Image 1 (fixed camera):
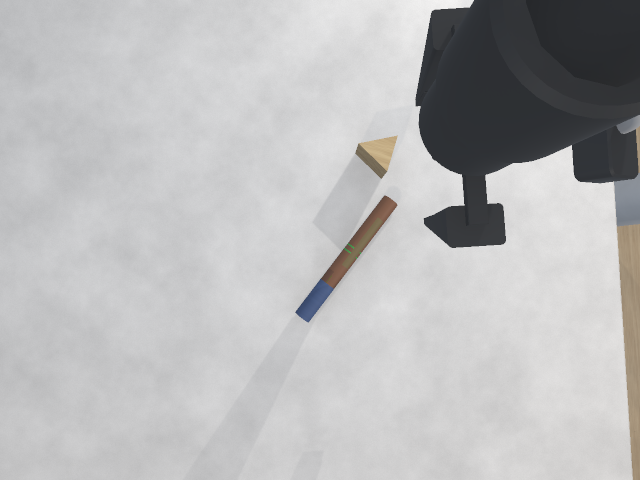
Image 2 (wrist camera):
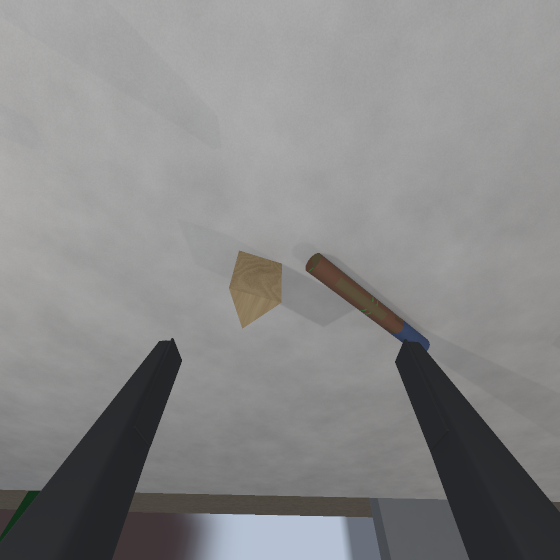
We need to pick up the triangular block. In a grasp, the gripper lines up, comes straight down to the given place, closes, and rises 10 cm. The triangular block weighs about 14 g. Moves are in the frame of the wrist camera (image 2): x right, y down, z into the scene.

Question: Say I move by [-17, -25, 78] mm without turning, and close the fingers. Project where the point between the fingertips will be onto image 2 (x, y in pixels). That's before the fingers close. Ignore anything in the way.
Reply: [260, 284]

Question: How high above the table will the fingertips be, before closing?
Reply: 22 mm

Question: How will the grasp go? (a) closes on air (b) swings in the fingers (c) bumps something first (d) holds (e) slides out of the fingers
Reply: d

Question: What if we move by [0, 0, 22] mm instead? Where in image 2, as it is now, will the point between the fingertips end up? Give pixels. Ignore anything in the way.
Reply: [286, 337]

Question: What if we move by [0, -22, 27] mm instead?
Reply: [286, 291]

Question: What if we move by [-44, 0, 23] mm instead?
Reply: [196, 337]

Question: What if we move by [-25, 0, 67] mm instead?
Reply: [247, 322]

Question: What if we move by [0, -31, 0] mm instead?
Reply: [287, 273]

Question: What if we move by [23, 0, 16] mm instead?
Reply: [337, 340]

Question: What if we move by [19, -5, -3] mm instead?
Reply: [337, 339]

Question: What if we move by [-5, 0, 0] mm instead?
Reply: [276, 350]
